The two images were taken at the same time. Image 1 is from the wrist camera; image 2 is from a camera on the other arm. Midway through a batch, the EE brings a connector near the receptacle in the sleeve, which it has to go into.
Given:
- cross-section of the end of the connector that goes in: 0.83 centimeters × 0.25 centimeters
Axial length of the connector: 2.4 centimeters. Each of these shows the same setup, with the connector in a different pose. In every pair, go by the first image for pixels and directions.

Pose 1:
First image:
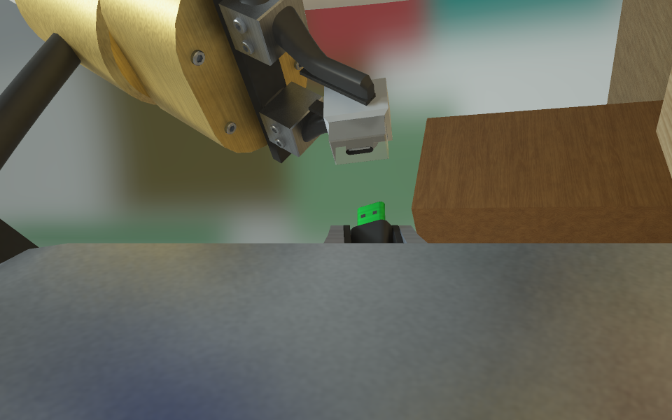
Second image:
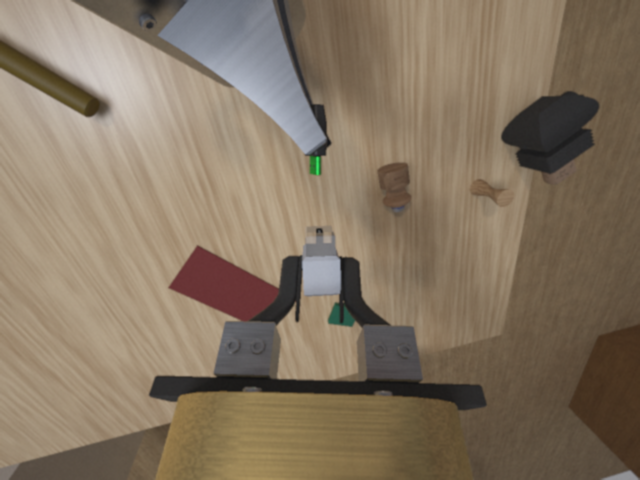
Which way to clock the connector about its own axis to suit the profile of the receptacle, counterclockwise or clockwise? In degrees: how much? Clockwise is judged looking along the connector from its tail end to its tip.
21° clockwise
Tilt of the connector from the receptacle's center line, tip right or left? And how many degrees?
2° right
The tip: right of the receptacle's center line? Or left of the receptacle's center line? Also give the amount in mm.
2.8 mm right
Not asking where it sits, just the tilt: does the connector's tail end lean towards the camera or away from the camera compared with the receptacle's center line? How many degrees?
2° away
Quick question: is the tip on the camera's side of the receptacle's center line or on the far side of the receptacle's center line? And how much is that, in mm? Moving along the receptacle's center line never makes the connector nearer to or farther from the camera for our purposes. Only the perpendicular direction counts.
1.3 mm to the camera's side
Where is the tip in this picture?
(371, 206)
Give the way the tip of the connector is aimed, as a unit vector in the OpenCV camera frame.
[0.03, -0.84, 0.54]
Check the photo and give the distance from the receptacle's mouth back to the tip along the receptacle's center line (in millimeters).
22.0

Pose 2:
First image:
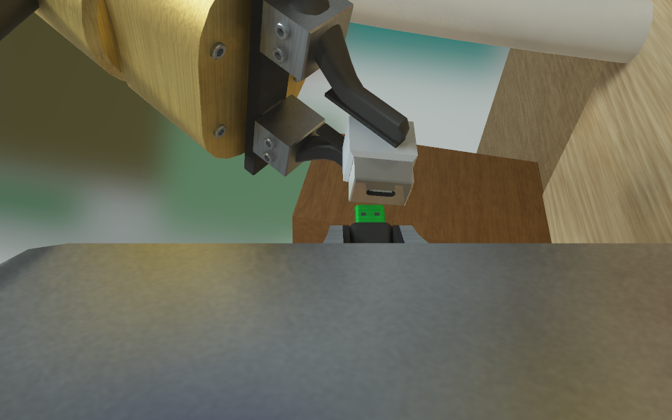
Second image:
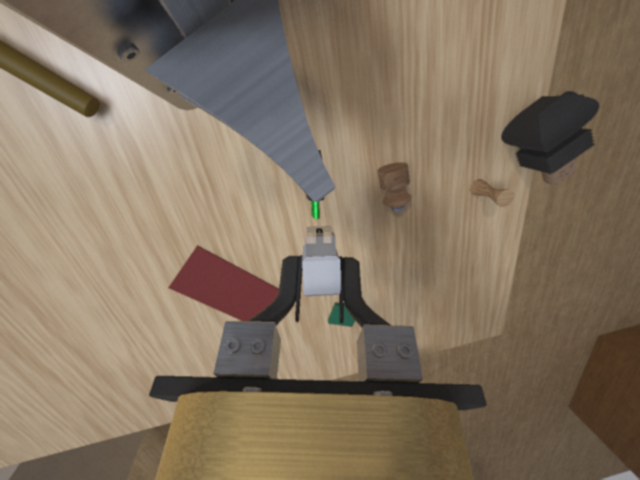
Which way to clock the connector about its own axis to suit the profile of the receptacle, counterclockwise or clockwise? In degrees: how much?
7° clockwise
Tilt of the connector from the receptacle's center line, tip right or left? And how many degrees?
0°
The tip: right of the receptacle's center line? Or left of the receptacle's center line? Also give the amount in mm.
3.5 mm left
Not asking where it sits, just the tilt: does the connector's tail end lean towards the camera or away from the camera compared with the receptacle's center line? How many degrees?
0°
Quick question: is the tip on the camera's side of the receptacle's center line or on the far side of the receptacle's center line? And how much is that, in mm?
2.4 mm to the camera's side
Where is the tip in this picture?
(369, 206)
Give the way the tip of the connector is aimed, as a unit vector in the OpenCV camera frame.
[0.00, -0.82, 0.58]
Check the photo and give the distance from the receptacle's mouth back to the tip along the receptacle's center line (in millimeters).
6.3

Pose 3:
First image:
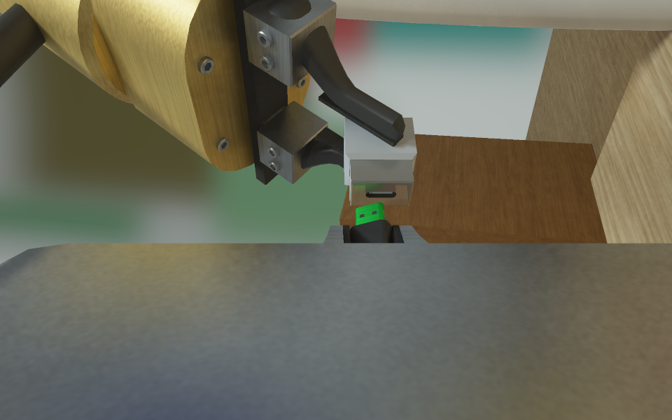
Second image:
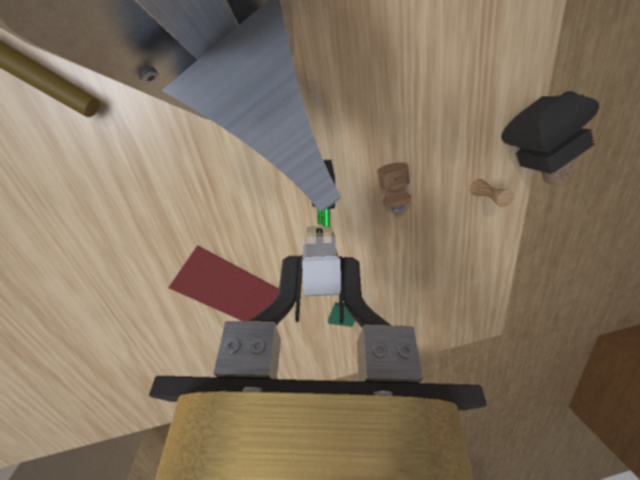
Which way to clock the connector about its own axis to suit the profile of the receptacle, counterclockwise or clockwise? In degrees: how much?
25° clockwise
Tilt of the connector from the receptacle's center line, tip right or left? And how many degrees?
0°
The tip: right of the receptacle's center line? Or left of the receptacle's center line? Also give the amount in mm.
3.4 mm left
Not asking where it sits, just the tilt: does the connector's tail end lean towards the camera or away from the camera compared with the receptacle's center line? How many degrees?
0°
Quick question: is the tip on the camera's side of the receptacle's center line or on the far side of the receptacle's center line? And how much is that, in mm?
1.3 mm to the far side
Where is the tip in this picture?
(369, 206)
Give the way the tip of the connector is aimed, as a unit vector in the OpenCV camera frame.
[0.00, -0.81, 0.58]
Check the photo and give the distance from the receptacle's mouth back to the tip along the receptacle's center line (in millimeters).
3.0

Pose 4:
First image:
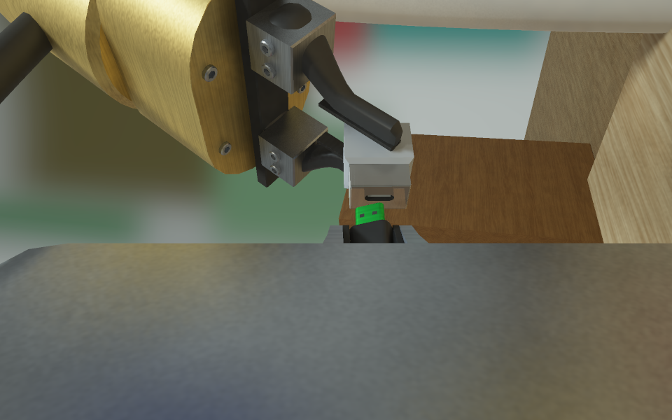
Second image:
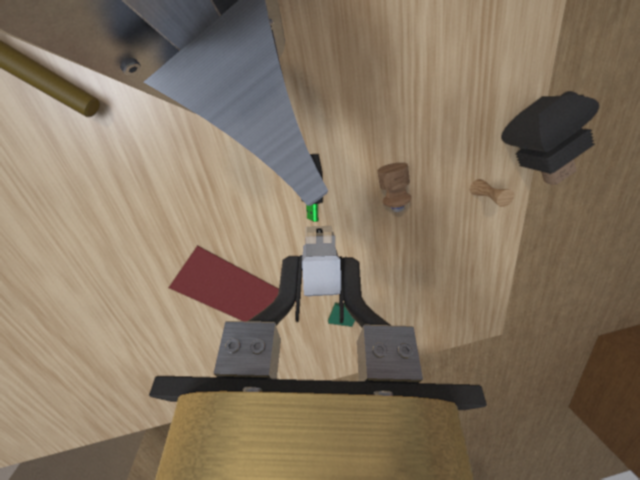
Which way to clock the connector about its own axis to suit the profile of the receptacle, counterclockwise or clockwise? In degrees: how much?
22° clockwise
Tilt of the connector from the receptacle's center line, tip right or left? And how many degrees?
0°
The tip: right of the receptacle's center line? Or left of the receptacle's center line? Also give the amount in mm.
3.0 mm left
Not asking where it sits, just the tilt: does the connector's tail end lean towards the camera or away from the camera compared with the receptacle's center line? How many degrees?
0°
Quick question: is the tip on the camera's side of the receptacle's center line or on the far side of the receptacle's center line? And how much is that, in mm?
3.0 mm to the camera's side
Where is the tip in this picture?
(369, 206)
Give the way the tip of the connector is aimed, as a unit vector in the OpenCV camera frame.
[0.00, -0.81, 0.58]
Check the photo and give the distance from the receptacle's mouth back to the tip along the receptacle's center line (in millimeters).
5.1

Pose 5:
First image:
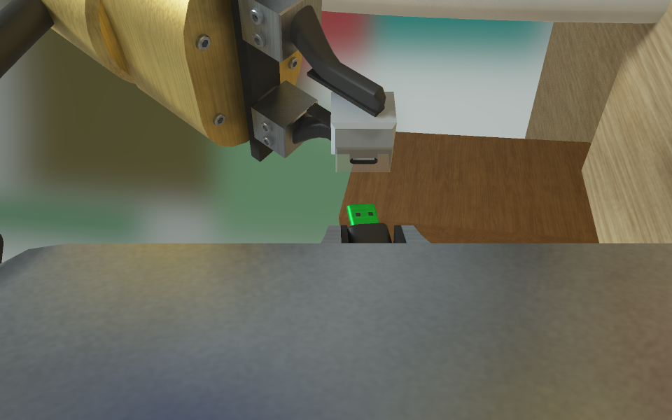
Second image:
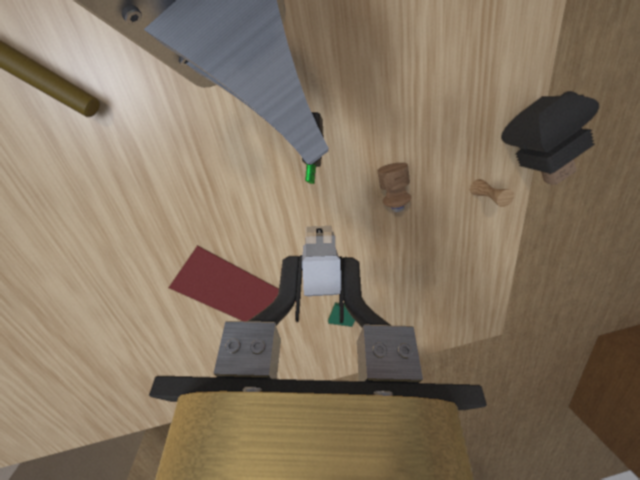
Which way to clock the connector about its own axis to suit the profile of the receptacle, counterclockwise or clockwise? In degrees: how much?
14° counterclockwise
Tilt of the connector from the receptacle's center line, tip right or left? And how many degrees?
10° left
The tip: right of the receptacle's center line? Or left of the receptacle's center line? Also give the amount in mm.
1.5 mm left
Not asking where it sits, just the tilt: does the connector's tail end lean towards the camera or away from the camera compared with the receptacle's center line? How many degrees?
8° away
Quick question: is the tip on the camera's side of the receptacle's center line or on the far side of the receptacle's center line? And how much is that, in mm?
3.3 mm to the camera's side
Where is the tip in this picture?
(360, 205)
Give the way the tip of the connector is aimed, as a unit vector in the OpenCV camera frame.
[-0.19, -0.87, 0.46]
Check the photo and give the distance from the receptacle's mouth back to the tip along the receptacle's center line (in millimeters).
19.2
